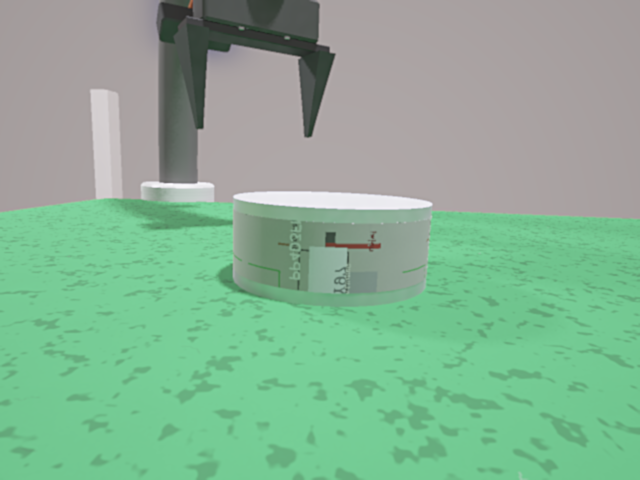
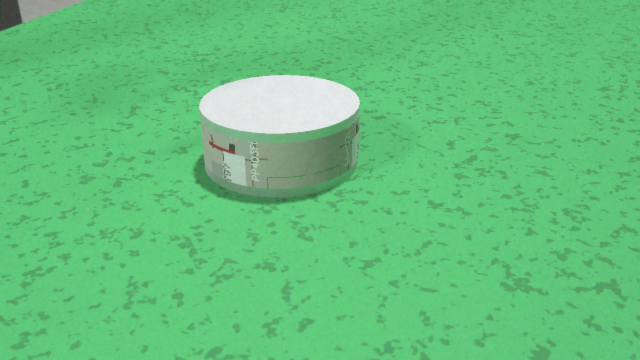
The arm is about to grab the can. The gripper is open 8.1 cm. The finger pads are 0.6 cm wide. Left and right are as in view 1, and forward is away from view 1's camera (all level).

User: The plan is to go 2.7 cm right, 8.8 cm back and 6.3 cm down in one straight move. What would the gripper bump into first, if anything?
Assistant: Nothing
